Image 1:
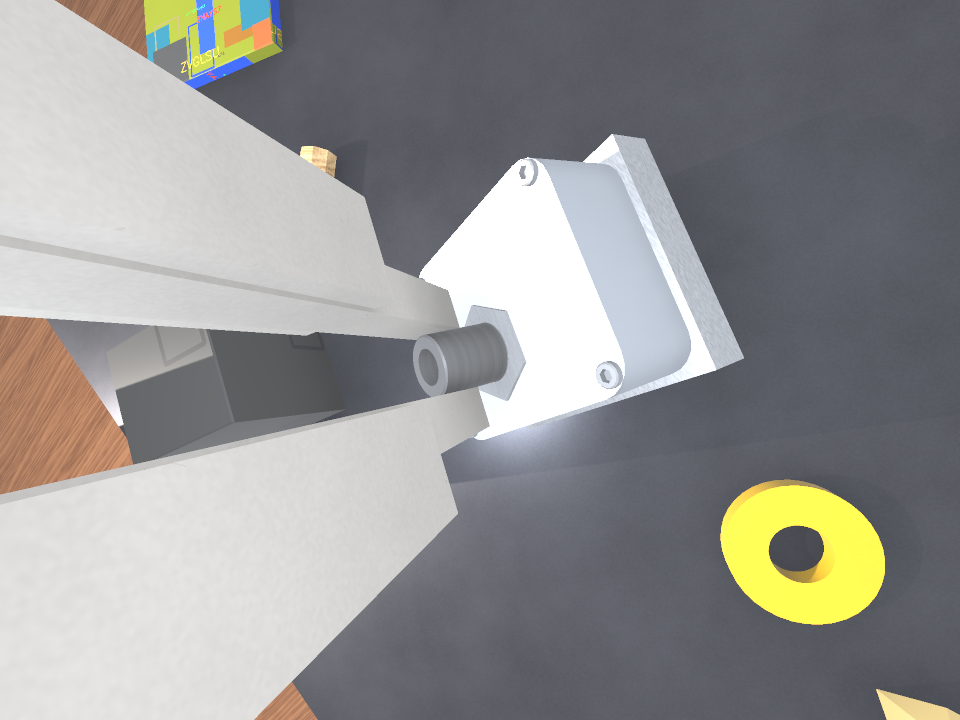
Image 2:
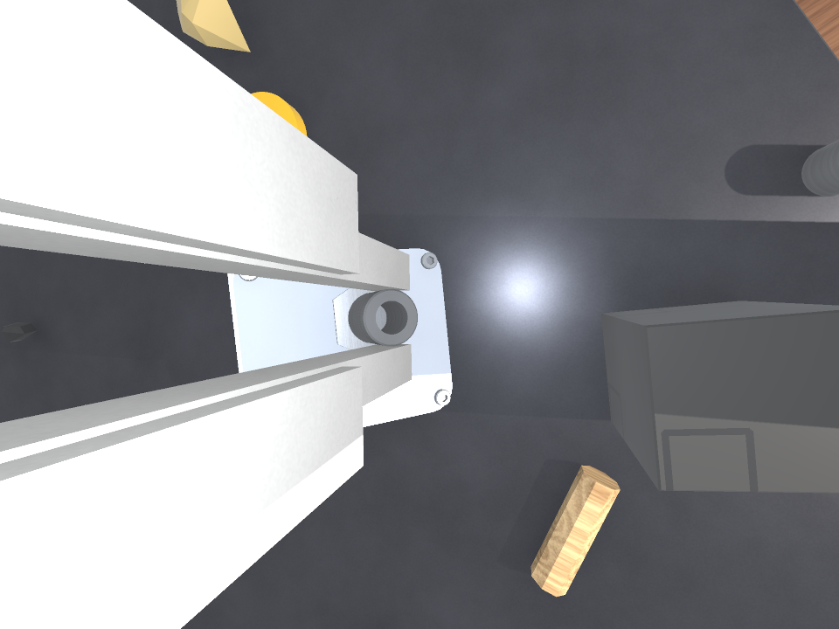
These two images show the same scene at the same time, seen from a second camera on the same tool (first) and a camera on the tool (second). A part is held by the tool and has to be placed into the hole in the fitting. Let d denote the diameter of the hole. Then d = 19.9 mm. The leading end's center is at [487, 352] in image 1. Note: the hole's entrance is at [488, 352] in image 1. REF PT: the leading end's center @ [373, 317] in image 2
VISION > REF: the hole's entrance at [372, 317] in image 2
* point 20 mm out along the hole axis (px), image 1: [436, 364]
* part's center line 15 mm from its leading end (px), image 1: [449, 362]
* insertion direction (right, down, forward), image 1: [0.79, -0.20, 0.58]
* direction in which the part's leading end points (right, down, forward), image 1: [0.80, -0.21, 0.57]
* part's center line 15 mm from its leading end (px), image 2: [384, 317]
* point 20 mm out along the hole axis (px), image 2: [388, 318]
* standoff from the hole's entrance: 0.3 mm
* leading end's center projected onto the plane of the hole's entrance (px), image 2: [372, 317]
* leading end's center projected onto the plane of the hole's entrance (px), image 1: [488, 352]
